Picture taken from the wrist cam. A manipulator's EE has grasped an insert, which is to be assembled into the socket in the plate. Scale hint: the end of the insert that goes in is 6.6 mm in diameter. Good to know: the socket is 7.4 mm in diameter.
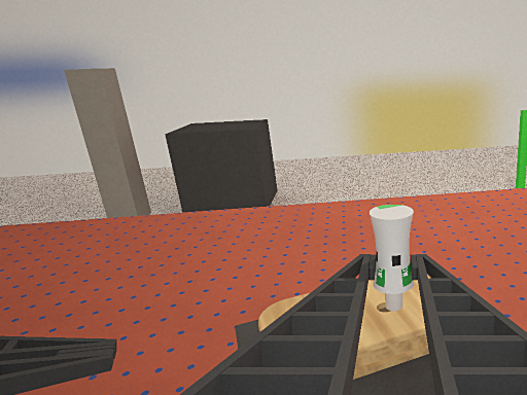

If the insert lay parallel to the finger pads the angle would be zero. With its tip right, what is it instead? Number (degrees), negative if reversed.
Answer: 2
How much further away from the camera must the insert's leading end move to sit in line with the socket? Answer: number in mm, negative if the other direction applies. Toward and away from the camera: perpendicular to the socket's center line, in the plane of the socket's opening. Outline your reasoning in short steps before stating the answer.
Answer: Tip at [394, 306], socket at [385, 307]
Gap along the axis ≈ 10.5 mm
Pushed straight in, it lands at [395, 330]
Its miss has a component of 23.3 px toward the camera
Scale that way ≈ 1.45 px/mm
Offset = 23.3 / 1.45 = 16.1 mm
Final answer: 16.1
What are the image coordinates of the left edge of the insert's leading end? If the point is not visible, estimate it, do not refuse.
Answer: [385, 306]
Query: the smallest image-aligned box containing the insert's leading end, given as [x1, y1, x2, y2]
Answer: [385, 301, 403, 311]
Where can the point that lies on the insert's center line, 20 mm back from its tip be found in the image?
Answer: [392, 258]
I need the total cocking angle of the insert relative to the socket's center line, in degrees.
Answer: 1
